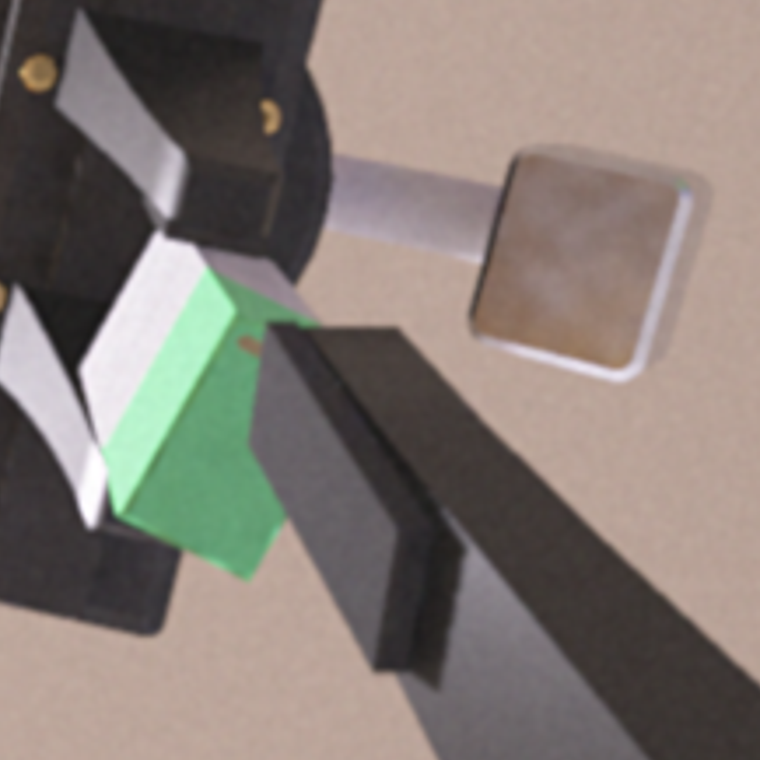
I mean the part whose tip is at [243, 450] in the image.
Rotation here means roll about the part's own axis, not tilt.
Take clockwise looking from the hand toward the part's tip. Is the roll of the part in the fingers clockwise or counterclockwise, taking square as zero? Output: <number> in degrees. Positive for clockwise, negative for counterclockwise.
-15
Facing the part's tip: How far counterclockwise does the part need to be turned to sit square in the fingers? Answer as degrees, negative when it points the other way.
15
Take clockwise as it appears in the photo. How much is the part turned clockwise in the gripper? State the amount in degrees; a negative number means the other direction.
15
